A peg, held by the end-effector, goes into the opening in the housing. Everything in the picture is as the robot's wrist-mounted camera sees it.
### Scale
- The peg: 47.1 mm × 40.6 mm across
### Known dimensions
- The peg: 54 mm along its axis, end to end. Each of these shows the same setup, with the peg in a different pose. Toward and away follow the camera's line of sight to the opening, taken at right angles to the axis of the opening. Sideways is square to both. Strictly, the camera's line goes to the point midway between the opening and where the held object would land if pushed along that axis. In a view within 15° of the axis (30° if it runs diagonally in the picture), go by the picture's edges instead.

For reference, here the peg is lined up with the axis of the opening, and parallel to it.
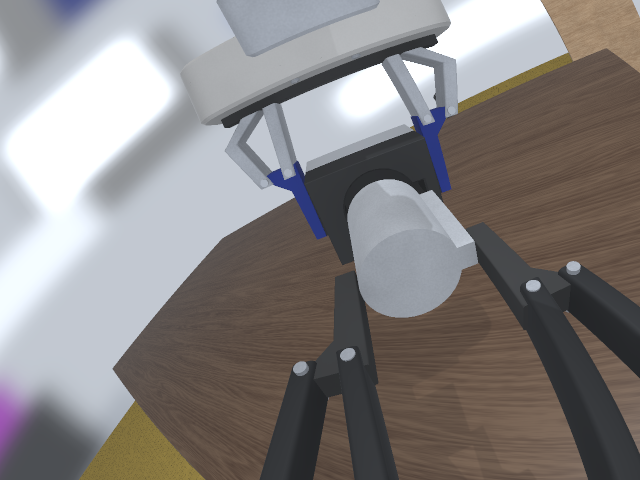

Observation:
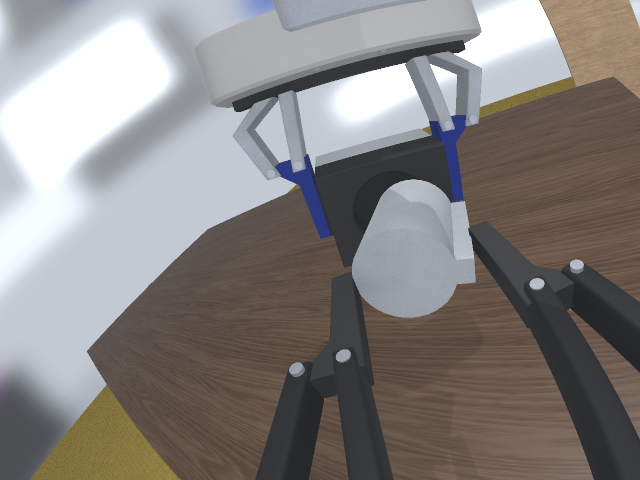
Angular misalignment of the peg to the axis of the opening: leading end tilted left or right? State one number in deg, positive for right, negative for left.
16
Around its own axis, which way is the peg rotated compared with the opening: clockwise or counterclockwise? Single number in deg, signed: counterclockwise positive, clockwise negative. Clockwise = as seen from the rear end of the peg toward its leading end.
0
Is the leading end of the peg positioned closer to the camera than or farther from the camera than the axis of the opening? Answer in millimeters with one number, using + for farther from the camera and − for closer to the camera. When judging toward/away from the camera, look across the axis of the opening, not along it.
5.6
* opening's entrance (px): (392, 209)
